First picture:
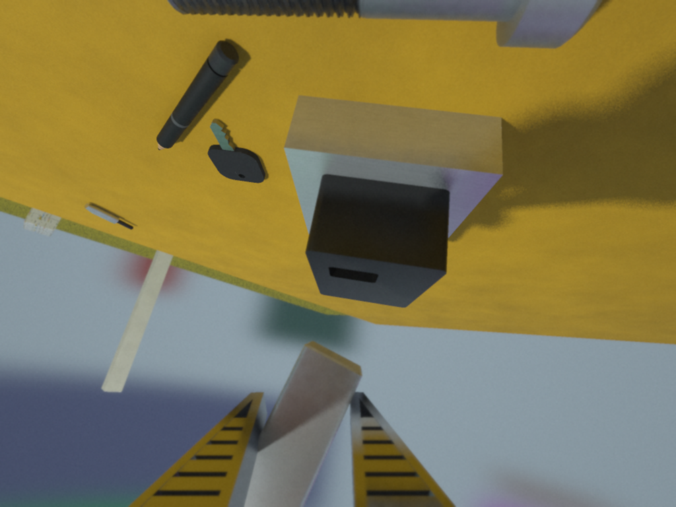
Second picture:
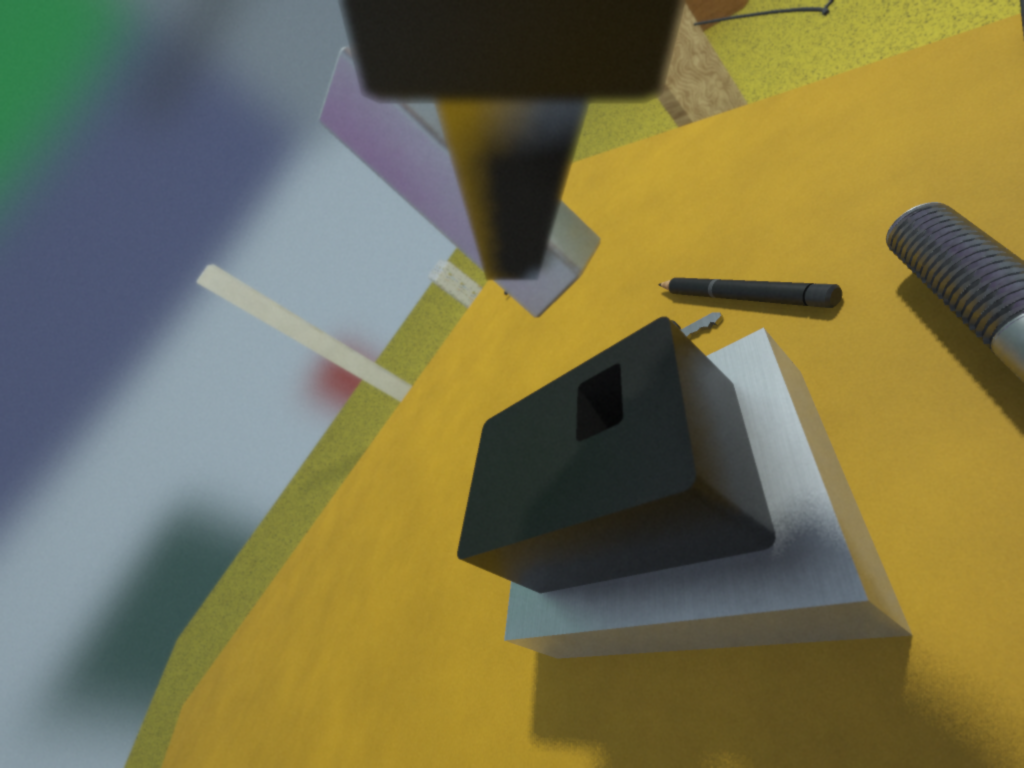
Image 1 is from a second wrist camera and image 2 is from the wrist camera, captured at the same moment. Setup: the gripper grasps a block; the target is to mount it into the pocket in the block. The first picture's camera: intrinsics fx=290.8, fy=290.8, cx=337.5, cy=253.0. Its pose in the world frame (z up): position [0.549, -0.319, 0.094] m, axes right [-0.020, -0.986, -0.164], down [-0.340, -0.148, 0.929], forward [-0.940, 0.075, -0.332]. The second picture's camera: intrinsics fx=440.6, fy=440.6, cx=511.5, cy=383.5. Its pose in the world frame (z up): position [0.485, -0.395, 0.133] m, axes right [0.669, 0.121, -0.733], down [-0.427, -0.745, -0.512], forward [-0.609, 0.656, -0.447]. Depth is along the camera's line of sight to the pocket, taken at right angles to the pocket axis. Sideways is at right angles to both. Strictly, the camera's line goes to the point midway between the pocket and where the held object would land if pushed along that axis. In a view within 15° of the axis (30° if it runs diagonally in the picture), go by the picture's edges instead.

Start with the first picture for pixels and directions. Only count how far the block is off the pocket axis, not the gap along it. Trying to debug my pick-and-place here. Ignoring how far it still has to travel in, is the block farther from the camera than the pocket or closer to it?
Closer
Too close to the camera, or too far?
Too close.
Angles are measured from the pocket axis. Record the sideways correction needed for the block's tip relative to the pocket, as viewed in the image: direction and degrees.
Left, 17°
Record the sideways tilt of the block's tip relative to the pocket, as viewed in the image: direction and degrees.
Right, 17°
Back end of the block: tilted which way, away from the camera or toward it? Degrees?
Away from the camera, 8°
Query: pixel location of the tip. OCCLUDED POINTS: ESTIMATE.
(335, 355)
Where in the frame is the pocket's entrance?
(352, 275)
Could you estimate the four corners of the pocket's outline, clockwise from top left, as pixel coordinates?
(328, 266), (379, 274), (375, 283), (329, 276)
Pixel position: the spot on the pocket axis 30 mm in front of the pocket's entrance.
(342, 346)
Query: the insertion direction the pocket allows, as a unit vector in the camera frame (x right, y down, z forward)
[0.16, -0.93, 0.33]
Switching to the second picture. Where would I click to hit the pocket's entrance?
(598, 401)
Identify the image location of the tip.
(570, 279)
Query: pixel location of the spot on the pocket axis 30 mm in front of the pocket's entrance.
(519, 340)
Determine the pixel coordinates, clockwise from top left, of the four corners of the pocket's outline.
(577, 384), (620, 361), (623, 421), (575, 443)
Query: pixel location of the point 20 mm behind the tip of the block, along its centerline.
(500, 213)
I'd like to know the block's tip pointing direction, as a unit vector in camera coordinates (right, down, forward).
[0.75, 0.65, 0.15]
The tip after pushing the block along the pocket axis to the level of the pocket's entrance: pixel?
(662, 364)
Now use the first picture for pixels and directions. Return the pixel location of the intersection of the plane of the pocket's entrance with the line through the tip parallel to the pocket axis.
(350, 259)
